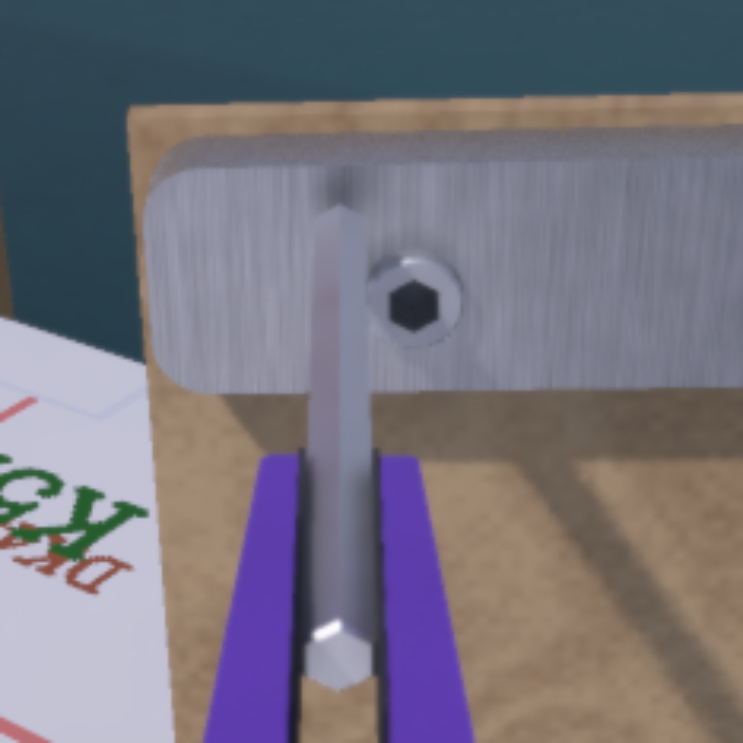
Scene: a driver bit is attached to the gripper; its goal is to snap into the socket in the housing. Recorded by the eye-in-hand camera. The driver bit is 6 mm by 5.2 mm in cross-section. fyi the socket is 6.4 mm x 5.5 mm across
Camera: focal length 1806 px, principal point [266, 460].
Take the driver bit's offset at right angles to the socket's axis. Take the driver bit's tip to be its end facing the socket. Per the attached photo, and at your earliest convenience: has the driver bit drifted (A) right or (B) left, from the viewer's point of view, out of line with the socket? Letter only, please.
B
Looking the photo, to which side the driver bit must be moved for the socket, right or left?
Right
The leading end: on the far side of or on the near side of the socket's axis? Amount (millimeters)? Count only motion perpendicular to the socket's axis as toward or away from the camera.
near side, 10.3 mm
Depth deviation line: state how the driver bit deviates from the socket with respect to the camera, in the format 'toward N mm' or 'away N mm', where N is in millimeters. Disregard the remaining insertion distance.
toward 10.3 mm
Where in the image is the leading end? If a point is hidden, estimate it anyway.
[339, 229]
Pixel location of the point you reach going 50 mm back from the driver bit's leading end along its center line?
[339, 475]
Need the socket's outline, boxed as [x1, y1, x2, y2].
[388, 280, 439, 331]
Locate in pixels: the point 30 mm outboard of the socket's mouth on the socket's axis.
[424, 444]
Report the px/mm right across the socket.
9.3
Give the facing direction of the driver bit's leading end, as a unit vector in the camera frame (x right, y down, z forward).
[0.04, -0.50, 0.86]
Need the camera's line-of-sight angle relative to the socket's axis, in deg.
26°
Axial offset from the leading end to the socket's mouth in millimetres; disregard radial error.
2.3 mm
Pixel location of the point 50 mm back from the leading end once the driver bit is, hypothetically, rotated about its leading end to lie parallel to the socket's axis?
[339, 475]
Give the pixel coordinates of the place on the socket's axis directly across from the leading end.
[414, 315]
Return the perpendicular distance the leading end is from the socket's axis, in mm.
12.7 mm
